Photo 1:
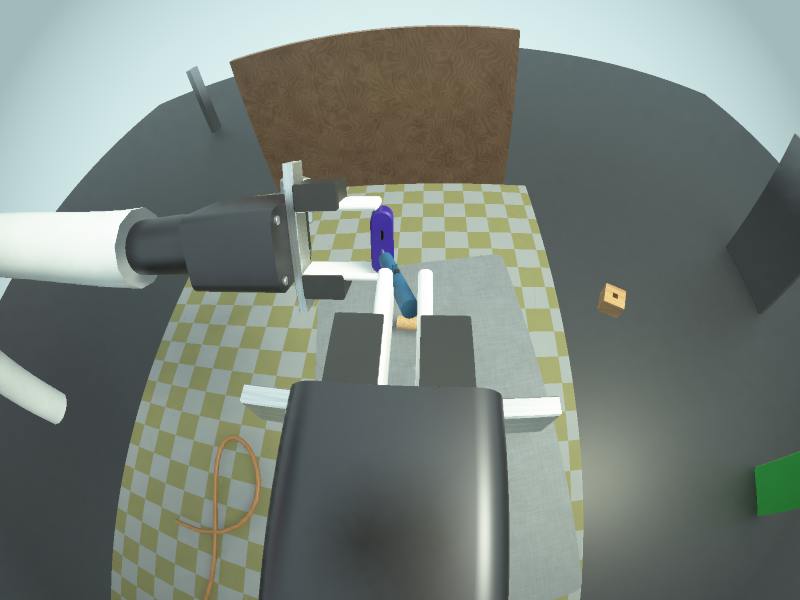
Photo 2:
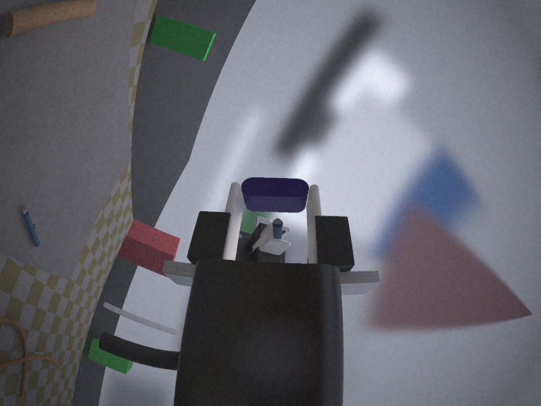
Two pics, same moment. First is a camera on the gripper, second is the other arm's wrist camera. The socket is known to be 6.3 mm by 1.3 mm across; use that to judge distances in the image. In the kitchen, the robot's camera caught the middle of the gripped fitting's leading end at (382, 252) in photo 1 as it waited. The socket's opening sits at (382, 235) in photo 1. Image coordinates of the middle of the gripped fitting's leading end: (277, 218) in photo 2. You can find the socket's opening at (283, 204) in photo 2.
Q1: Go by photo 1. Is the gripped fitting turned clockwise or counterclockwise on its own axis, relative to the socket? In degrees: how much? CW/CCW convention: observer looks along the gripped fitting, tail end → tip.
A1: 0 deg

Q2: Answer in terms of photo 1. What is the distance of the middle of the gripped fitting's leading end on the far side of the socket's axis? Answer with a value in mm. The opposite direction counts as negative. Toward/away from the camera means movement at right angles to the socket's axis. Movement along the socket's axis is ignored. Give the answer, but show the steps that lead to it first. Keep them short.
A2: Photo 1: tip at (382, 252), socket at (382, 235)
Photo 2: tip at (277, 218), socket at (283, 204)
Let g be the gap along the axis, d the offset away from photo 1's camera, and s the offset to the right in photo 1
s ≈ 0.5 mm
In photo 1 it looks 8.0 mm out along the axis: 0.28 g + 0.96 d - 0.01 s = 8.0
In photo 2 it looks 9.5 mm out along the axis: 0.55 g + 0.08 d - 0.83 s = 9.5
Solving: g = 17.6 mm, d = 3.2 mm
Answer: +3.2
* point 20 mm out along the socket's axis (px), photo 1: (381, 247)
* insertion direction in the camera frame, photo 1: [-0.03, -0.47, 0.88]
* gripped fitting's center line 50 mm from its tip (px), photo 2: (277, 237)
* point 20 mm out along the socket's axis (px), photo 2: (282, 221)
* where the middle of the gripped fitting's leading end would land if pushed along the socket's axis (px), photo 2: (277, 203)
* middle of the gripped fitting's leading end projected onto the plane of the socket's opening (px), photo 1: (382, 241)

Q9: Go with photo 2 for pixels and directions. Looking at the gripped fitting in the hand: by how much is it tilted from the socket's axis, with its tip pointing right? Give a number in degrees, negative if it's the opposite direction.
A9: 0
